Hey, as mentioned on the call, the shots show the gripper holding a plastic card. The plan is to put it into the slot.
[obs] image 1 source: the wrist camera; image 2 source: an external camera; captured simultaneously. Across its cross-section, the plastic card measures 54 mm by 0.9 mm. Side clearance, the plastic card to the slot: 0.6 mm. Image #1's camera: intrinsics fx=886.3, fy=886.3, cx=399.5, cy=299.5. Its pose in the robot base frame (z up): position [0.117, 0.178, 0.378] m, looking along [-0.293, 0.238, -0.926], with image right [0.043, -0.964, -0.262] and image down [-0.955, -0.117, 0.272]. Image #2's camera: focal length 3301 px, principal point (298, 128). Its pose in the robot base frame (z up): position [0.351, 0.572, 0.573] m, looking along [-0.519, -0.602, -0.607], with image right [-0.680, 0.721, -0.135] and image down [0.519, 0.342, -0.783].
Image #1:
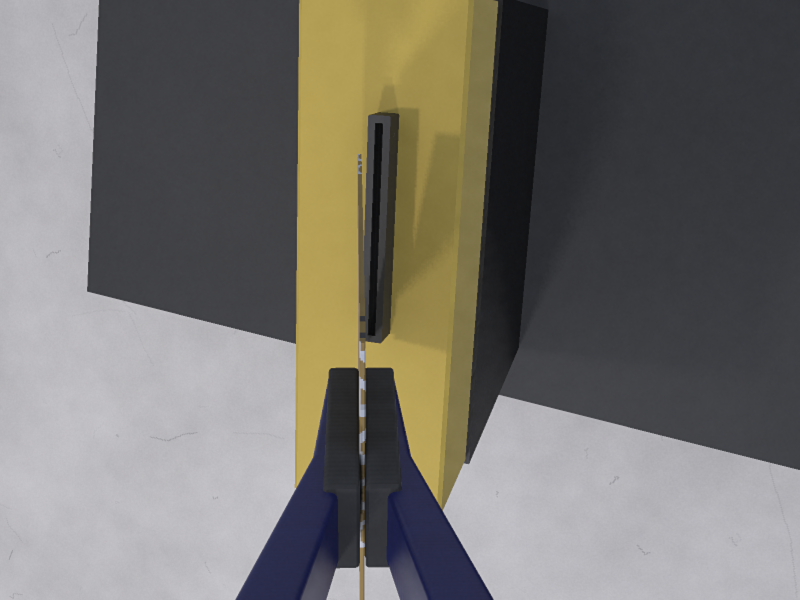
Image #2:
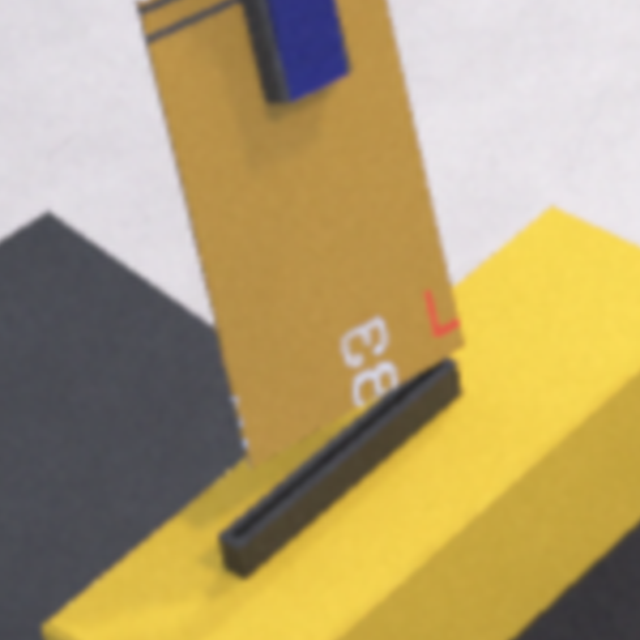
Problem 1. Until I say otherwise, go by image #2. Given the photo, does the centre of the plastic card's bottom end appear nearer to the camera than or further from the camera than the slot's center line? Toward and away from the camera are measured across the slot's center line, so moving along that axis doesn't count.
further

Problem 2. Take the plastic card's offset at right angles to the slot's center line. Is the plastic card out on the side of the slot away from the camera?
Yes

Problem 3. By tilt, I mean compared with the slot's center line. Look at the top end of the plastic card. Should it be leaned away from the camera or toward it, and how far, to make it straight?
Toward the camera, 21 degrees

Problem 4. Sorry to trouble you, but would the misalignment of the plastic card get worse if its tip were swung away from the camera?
No

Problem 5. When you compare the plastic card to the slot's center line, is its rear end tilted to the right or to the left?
left
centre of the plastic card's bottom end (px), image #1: (359, 258)
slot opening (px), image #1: (375, 233)
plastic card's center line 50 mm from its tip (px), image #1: (360, 365)
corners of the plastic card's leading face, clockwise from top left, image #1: (357, 159), (361, 159), (361, 346), (357, 346)
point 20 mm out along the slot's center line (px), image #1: (350, 250)
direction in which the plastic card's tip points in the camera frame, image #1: [-0.05, -0.47, 0.88]
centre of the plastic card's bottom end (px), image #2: (360, 405)
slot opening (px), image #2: (340, 447)
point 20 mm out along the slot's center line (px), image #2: (325, 364)
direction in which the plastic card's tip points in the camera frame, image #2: [0.22, 0.93, 0.28]
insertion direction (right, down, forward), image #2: [0.13, 0.78, 0.61]
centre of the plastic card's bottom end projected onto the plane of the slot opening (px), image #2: (365, 435)
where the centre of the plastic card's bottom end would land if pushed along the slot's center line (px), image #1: (368, 251)
